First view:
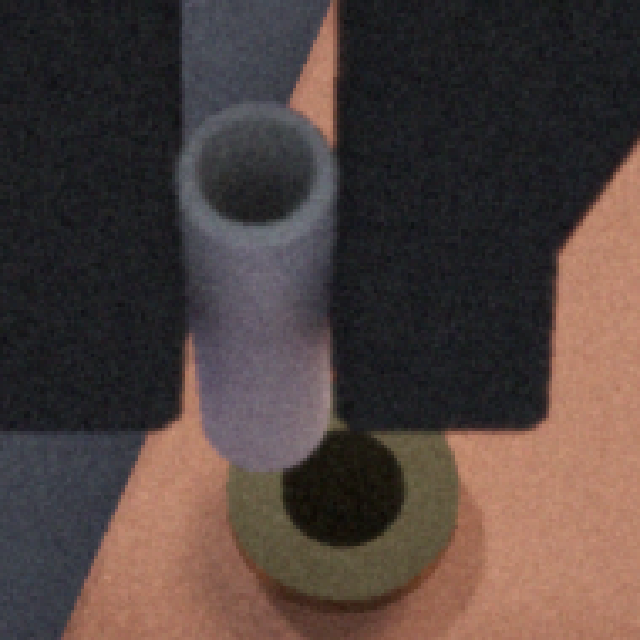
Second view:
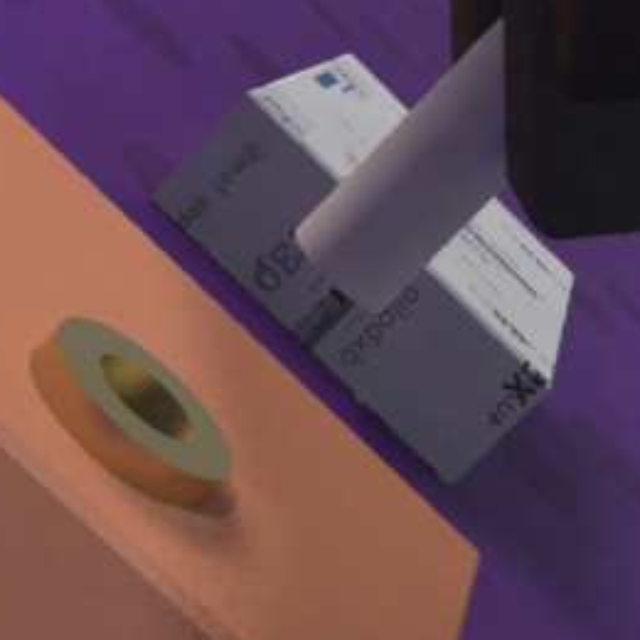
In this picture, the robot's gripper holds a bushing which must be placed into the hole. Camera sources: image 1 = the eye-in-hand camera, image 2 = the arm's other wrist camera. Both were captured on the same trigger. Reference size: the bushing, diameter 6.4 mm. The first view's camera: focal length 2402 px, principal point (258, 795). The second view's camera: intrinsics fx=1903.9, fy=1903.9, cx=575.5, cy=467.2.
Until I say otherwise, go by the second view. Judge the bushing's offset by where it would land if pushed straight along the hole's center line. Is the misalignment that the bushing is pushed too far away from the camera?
No

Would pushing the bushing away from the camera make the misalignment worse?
No

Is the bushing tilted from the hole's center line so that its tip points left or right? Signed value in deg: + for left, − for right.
0.0
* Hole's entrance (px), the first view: (343, 488)
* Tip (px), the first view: (264, 411)
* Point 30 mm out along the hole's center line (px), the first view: (355, 238)
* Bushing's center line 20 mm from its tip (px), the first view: (257, 222)
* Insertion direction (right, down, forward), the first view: [0.02, 0.23, 0.97]
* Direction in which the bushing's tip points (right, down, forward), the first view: [0.02, 0.23, 0.97]
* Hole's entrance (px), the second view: (147, 397)
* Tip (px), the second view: (338, 270)
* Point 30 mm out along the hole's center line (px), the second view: (511, 21)
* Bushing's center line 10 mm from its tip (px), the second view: (465, 140)
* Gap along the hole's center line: 14.1 mm
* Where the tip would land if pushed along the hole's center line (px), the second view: (168, 445)
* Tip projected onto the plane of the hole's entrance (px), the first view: (267, 511)
